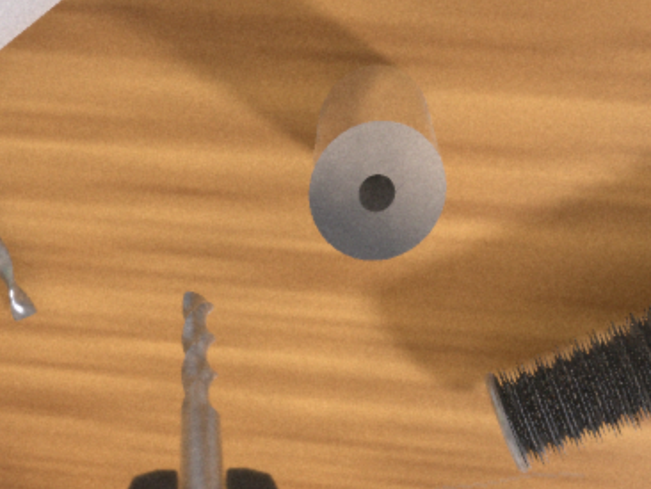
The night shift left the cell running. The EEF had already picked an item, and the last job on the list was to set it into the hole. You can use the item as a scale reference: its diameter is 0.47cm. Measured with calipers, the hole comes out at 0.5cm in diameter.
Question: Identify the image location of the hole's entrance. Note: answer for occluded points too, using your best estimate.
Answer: (376, 193)
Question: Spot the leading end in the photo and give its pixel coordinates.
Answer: (198, 301)
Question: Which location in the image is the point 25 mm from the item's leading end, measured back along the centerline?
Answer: (199, 372)
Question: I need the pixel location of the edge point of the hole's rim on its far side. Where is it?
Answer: (372, 211)
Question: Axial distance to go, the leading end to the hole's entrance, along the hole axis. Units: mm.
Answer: Unclear when looking along the axis: probably 0 to 5 mm. A look from the side would help.
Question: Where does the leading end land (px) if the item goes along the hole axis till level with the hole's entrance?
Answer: (198, 300)
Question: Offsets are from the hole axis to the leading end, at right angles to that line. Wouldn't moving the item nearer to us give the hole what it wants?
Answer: Yes
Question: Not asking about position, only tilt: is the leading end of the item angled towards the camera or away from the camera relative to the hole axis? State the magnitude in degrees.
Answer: 1 deg away
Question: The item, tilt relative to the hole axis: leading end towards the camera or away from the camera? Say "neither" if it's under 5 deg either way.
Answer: neither
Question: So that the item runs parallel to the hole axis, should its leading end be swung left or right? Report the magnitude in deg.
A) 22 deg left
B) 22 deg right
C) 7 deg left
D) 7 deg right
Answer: D
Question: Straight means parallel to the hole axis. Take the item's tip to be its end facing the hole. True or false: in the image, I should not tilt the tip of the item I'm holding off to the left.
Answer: True
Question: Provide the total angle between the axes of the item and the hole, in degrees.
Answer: 8
